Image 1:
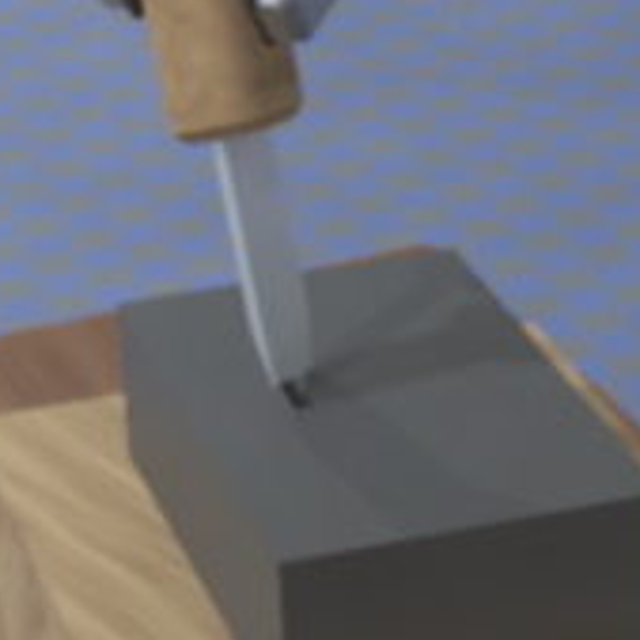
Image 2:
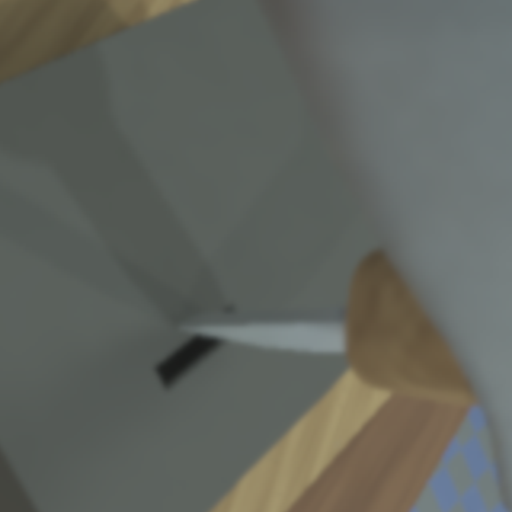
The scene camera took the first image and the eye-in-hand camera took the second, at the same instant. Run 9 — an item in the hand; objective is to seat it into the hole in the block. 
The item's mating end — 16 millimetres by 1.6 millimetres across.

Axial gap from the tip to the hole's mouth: 2 mm

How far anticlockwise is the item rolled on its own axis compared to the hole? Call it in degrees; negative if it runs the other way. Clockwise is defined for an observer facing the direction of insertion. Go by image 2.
-38.0

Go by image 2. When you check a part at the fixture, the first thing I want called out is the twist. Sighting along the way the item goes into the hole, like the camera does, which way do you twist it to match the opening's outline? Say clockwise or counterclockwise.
counterclockwise
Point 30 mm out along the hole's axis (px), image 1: (279, 178)
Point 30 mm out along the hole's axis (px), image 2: (412, 281)
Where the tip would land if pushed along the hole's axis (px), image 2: (210, 337)

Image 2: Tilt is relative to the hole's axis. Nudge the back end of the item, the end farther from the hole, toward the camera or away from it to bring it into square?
Away from it

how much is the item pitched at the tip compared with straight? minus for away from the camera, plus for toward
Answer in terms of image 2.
-18.3°
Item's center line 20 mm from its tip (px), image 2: (328, 331)

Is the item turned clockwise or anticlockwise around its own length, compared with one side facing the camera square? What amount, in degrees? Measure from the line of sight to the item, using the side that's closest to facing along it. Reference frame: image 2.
11.7° clockwise
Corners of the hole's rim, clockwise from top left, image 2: (156, 367), (232, 306), (241, 324), (167, 386)
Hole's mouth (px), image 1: (288, 380)
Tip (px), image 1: (292, 376)
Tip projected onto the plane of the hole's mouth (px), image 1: (293, 387)
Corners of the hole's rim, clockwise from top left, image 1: (262, 356), (280, 353), (315, 404), (297, 408)
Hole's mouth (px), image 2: (200, 344)
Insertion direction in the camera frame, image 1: [0.05, 0.90, 0.43]
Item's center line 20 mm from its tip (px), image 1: (262, 233)

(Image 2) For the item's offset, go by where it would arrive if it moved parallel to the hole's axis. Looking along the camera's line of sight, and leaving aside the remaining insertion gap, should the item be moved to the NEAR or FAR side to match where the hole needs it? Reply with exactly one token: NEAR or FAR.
NEAR

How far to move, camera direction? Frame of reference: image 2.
2 mm toward the camera.

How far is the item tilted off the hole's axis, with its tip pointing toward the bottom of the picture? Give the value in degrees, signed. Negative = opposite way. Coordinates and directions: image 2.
-8.9
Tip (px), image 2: (221, 334)

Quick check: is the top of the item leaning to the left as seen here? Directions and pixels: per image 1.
Yes.

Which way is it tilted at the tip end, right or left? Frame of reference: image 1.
right

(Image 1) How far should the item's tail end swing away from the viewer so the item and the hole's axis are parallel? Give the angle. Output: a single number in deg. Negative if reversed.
-18.2

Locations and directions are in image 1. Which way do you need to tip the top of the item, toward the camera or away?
toward
